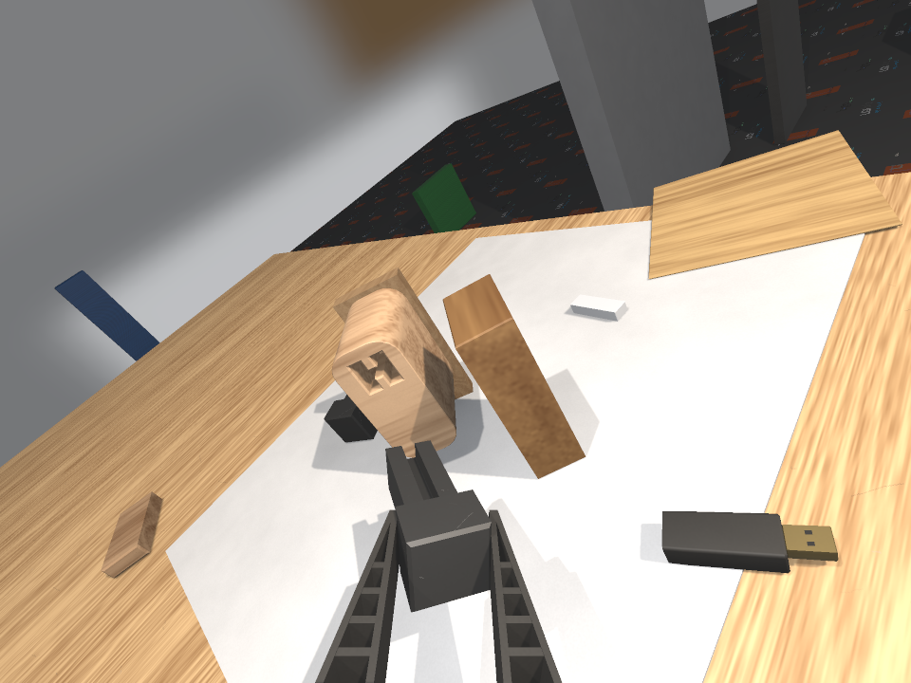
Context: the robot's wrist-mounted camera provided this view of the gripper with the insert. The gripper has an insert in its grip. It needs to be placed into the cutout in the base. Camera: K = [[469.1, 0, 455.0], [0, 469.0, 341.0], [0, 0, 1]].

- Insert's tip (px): [408, 462]
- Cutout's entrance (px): [375, 373]
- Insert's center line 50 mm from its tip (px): [447, 558]
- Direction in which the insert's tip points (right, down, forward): [-0.31, -0.30, 0.90]
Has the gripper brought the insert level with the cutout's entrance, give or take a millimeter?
No
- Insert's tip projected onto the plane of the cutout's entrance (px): [413, 388]
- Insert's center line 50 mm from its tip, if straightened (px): [401, 596]
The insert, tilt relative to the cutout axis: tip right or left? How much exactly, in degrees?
Left, 13°
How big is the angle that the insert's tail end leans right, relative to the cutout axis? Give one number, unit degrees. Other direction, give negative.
13
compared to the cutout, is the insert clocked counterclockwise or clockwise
clockwise
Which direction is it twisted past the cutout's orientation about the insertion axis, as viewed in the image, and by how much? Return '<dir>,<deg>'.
clockwise,29
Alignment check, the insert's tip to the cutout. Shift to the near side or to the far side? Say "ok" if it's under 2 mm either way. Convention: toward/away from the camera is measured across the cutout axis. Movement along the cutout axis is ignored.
Near side
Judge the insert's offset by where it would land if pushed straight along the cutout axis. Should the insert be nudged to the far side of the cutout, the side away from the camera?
No
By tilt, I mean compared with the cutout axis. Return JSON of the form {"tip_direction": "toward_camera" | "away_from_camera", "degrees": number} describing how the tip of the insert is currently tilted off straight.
{"tip_direction": "away_from_camera", "degrees": 17}
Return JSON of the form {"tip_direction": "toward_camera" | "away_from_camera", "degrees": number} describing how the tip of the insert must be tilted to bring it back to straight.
{"tip_direction": "toward_camera", "degrees": 17}
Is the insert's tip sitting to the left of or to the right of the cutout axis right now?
Right
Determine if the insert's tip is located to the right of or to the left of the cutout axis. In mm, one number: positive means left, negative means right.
-17
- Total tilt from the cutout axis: 21°
